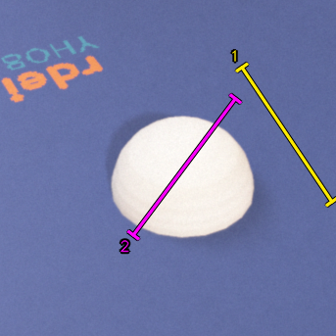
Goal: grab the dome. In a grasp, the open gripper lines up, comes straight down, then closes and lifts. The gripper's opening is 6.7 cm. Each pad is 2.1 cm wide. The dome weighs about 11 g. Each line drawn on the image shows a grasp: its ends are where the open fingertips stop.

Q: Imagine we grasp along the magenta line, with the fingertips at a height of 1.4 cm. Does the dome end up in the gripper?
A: No.
